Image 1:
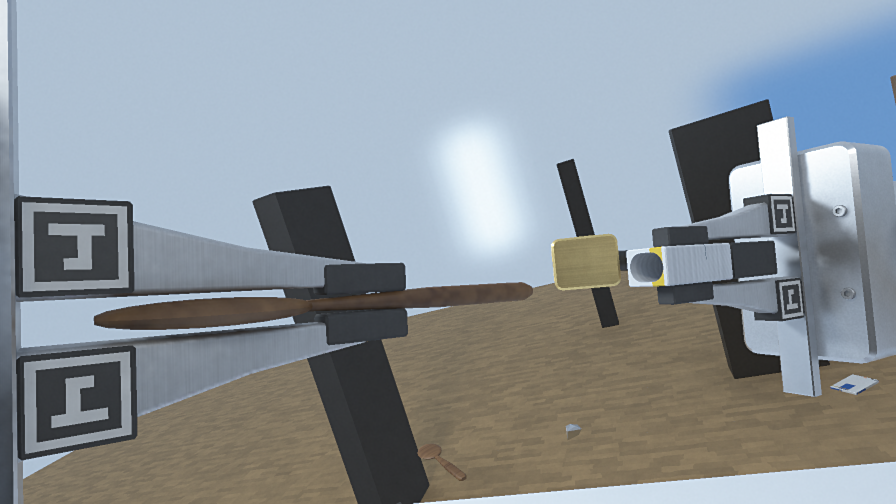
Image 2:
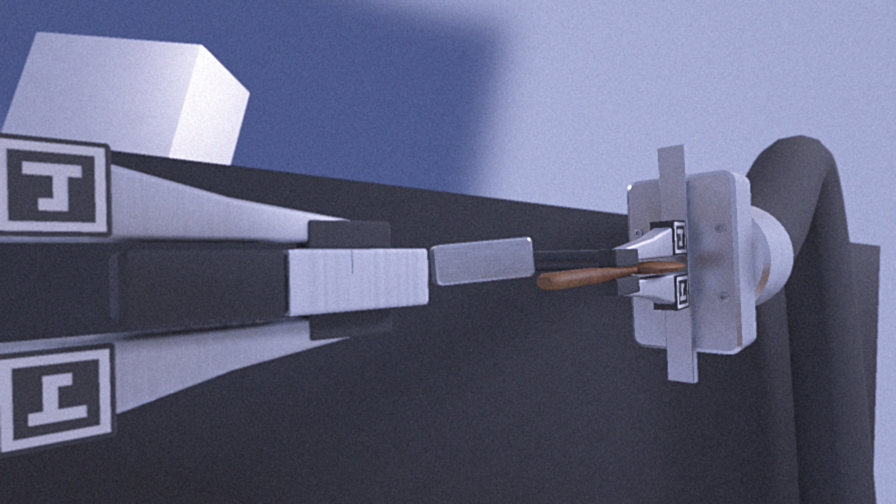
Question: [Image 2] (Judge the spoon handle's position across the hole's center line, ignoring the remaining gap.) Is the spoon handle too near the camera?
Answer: No
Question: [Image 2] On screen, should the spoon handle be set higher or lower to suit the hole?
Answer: higher
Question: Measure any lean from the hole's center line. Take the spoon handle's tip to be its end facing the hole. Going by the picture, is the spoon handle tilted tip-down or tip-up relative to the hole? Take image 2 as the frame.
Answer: tip-down
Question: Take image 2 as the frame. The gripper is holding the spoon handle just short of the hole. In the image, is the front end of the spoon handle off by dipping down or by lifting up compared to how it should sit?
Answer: down
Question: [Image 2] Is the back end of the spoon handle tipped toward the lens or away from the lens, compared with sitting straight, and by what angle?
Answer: Away from the lens, 9°
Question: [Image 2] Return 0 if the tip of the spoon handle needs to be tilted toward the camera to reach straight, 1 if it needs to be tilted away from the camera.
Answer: 1
